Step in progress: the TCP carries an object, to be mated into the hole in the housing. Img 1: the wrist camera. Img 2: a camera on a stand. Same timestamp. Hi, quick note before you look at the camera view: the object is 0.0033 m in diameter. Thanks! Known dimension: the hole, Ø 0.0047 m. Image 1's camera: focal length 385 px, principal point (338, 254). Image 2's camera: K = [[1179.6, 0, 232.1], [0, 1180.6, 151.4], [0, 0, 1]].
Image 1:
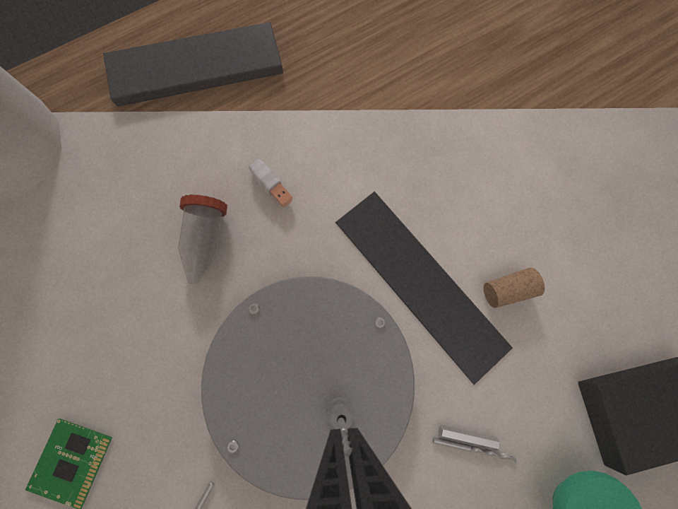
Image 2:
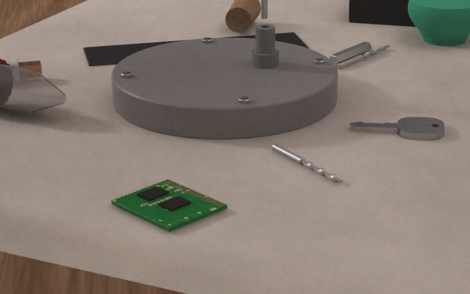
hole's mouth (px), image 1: (341, 419)
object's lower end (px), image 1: (341, 421)
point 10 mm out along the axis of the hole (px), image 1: (343, 424)
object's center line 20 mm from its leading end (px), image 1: (343, 432)
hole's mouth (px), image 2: (265, 26)
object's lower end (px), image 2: (264, 18)
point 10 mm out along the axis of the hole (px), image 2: (265, 7)
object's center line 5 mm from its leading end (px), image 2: (264, 8)
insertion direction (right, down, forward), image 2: [0.01, 0.93, 0.38]
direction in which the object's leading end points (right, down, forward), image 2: [0.01, 0.93, 0.38]
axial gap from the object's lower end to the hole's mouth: 5 mm
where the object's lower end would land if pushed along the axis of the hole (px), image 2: (264, 26)
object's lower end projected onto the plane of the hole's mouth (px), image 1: (340, 419)

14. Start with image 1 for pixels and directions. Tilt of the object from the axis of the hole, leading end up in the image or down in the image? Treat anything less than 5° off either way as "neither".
neither
